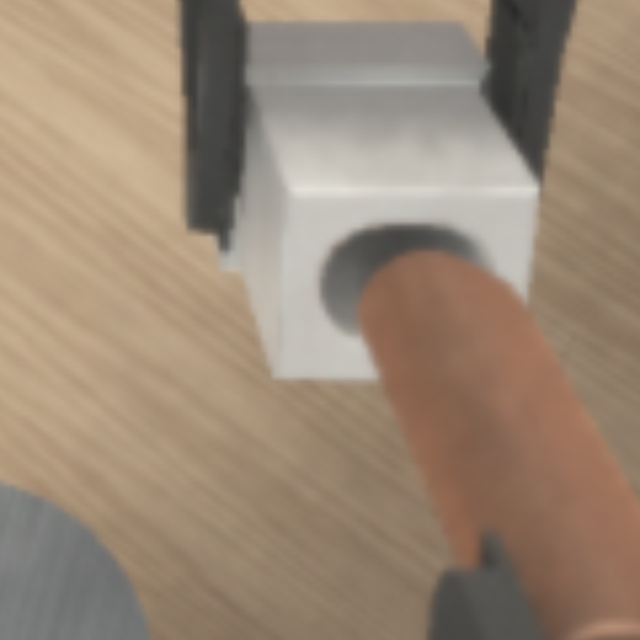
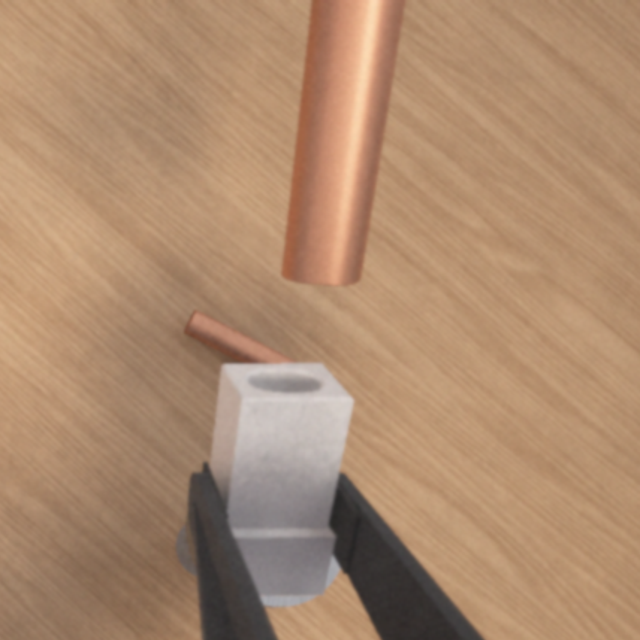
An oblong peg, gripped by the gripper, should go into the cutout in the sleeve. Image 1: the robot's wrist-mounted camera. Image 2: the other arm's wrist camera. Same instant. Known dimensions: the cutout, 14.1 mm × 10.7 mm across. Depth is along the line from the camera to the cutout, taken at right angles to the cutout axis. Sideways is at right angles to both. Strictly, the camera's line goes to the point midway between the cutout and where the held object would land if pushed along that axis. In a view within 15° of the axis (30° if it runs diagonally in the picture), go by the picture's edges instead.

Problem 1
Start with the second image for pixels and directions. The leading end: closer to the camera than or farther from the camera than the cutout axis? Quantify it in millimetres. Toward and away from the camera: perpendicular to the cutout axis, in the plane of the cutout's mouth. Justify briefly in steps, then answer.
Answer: The second image: leading end at (320, 278), cutout at (284, 380)
The first image: leading end at (441, 318), cutout at (405, 287)
Let g be the gap along the axis, d the offset away from the second image's camera, and s the offset to the right in the second image
s ≈ 3.2 mm
In the second image it looks 18.2 mm out along the axis: 0.92 g + 0.38 d = 18.2
In the first image it looks 1.5 mm across the axis (right is positive): -0.72 d - 0.69 s = 1.5
Solving: g = 21.9 mm, d = -5.1 mm
Final answer: 5.1 mm closer
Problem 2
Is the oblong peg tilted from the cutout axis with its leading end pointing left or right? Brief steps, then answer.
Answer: Leading end at (320, 278)
30 mm back along its center line: (346, 87)
If it were straight, that would be at (352, 87)
The difference has a component of 6.7 px left
At about 6.81 px/mm, that's 6.7 / 6.81 = 1.0 mm
Its rear end leans asin(1.0 / 30) = 2° that way, so its leading end points right
Final answer: Right
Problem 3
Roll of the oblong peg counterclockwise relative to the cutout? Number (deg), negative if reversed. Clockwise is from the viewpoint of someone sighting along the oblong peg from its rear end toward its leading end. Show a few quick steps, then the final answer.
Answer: Across its leading end, its midline runs from (281, 275) to (360, 281)
Matched to the cutout, that would run from (282, 279) to (357, 277)
So it's rolled about 25° clockwise
Final answer: -25
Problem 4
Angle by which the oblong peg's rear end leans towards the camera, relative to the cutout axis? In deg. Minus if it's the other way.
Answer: -1
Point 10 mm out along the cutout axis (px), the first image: (425, 331)
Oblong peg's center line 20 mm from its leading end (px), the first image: (498, 432)
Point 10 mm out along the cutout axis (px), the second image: (292, 331)
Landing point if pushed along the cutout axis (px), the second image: (300, 392)
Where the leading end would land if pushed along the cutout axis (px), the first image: (395, 220)
